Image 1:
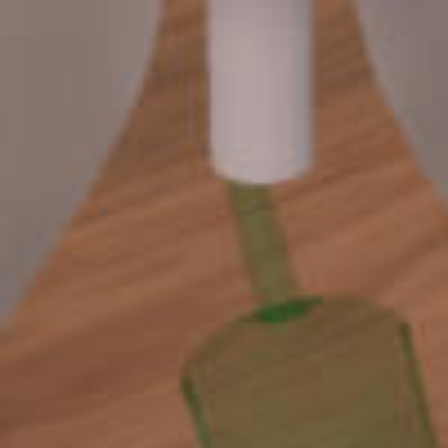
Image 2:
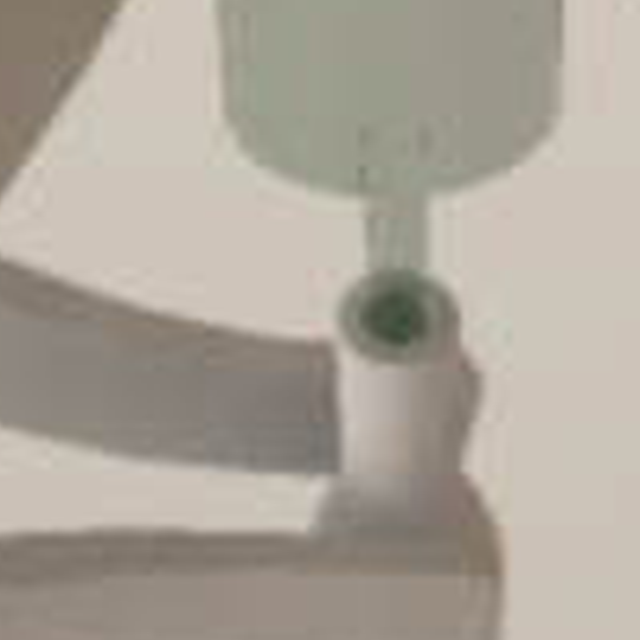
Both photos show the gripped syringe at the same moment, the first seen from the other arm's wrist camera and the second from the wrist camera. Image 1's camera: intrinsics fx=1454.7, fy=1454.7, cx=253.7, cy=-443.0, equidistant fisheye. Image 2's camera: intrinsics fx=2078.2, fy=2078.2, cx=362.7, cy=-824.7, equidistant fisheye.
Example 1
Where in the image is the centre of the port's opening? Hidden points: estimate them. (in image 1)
(262, 161)
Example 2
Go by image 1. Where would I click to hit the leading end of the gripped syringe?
(243, 173)
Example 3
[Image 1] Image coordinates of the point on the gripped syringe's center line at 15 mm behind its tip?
(280, 305)
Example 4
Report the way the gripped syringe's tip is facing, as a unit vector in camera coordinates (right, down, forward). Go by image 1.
[-0.23, -0.97, -0.04]
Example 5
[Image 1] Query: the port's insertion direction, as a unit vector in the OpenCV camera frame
[-0.02, -1.00, -0.03]
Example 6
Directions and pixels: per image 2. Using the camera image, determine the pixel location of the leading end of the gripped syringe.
(397, 326)
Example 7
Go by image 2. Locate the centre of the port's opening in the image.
(397, 316)
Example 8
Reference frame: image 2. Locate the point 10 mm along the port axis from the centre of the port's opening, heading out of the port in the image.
(395, 237)
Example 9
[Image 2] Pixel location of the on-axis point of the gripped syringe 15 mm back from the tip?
(394, 170)
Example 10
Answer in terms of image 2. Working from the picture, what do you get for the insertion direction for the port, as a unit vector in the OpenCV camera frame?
[0.03, 0.92, 0.39]
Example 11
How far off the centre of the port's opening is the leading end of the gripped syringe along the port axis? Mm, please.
1.2 mm
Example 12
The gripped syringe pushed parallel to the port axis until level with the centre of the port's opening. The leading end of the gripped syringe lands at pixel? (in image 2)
(398, 335)
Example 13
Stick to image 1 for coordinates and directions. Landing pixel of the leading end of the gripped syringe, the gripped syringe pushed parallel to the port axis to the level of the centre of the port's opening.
(243, 161)
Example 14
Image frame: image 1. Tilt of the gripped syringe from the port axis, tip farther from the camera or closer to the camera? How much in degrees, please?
0°
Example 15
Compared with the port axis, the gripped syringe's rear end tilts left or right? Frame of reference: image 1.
Right
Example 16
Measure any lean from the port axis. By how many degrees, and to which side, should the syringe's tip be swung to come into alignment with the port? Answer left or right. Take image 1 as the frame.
12 degrees, right
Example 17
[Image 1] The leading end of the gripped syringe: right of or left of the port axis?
Left
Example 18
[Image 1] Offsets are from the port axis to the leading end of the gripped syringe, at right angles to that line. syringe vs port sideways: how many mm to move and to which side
1.7 mm, right
